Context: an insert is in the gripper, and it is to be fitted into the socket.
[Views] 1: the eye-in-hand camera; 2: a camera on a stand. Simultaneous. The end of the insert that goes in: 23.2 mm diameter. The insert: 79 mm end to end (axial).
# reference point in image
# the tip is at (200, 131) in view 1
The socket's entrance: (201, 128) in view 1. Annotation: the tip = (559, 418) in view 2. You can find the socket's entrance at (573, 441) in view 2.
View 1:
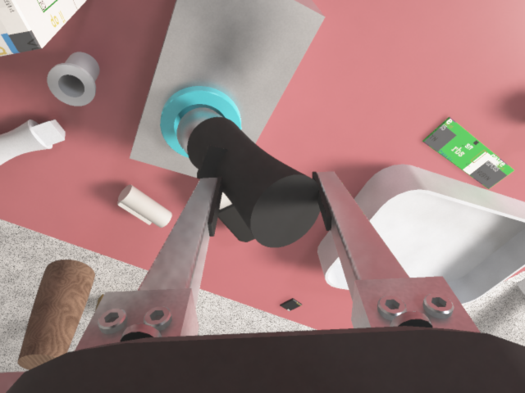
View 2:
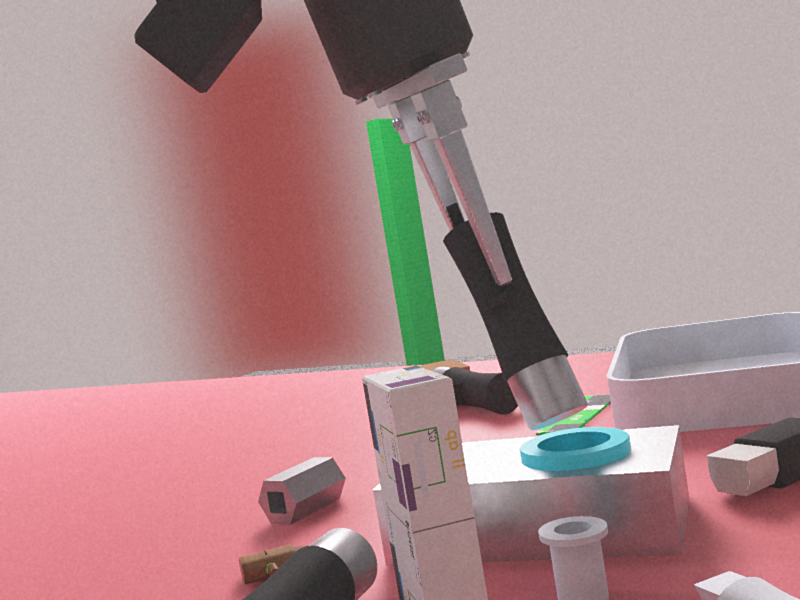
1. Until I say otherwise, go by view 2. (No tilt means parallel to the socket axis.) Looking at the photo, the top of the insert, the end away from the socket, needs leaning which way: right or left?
right
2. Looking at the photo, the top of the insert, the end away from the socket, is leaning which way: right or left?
left
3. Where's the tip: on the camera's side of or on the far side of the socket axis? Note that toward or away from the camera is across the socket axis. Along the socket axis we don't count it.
Camera's side
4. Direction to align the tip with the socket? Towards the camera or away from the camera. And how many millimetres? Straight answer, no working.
1.0 mm away
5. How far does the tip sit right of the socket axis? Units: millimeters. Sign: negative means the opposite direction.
-3.8
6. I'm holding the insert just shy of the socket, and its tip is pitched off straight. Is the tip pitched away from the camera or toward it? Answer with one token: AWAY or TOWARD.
TOWARD
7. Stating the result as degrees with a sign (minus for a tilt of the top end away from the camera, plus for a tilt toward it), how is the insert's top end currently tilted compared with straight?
-19°
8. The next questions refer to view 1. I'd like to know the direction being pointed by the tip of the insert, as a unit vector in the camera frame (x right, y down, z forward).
[-0.47, -0.45, 0.76]
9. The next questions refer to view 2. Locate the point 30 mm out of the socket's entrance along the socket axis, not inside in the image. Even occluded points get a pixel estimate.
(561, 359)
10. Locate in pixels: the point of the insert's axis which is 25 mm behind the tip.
(530, 355)
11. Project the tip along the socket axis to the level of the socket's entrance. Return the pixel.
(563, 443)
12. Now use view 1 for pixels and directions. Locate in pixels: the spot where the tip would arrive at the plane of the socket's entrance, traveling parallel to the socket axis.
(200, 121)
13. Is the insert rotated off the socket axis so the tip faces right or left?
Left
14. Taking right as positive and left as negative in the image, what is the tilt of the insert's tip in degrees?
-20°
